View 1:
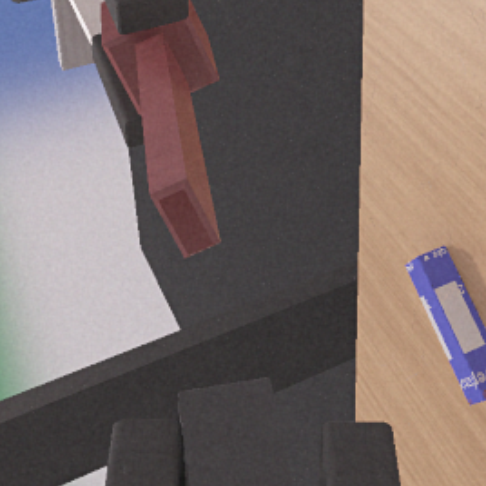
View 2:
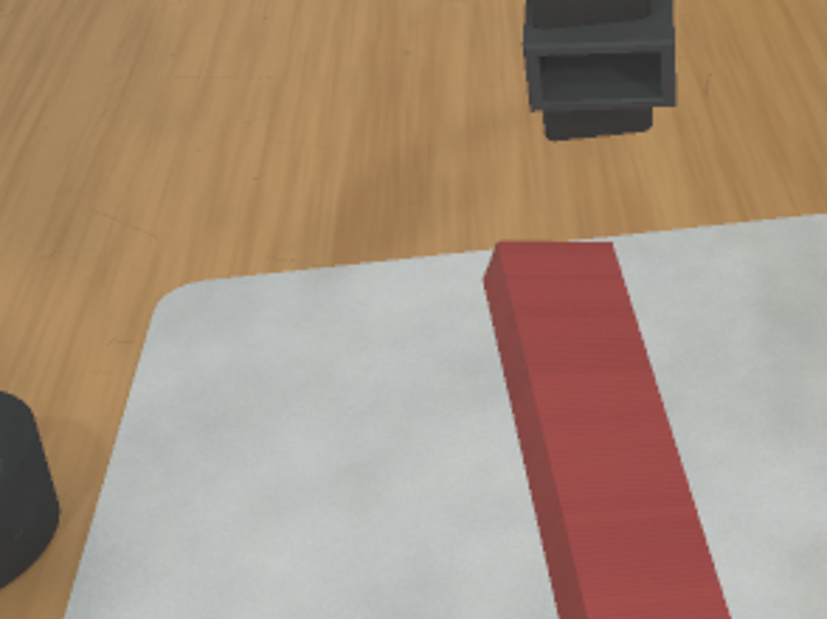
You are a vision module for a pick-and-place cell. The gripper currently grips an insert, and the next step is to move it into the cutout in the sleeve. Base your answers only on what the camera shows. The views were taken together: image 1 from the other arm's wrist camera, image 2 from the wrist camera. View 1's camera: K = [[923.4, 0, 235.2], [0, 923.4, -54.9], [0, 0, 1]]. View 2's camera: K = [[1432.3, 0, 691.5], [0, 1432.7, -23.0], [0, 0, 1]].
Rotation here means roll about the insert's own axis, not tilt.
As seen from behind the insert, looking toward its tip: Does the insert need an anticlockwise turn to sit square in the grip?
Yes
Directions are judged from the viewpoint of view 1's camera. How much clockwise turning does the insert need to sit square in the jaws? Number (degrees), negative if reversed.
+22
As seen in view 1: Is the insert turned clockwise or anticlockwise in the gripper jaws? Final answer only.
Anticlockwise
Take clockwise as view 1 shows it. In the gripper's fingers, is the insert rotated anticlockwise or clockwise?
Anticlockwise
